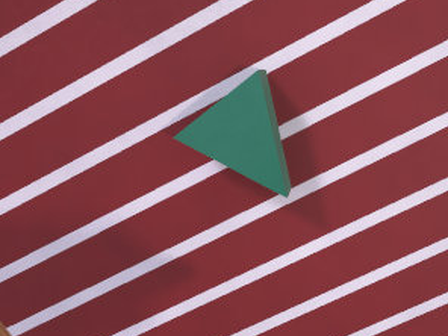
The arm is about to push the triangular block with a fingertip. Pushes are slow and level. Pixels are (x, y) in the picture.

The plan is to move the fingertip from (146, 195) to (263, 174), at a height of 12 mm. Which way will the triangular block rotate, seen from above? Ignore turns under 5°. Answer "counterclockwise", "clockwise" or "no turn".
counterclockwise
